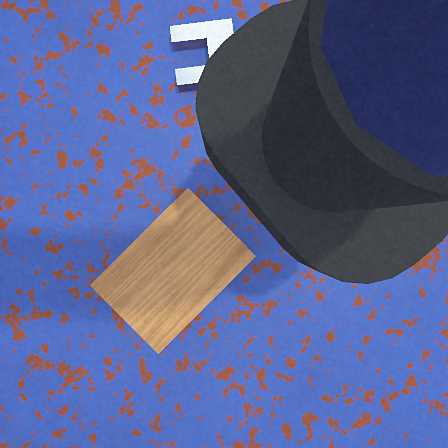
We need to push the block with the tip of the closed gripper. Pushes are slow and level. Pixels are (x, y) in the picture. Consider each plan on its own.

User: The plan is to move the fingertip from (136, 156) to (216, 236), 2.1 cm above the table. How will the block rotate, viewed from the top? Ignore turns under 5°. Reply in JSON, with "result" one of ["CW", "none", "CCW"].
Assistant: {"result": "CW"}

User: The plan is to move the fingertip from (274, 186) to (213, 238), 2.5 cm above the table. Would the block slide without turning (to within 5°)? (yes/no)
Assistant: yes
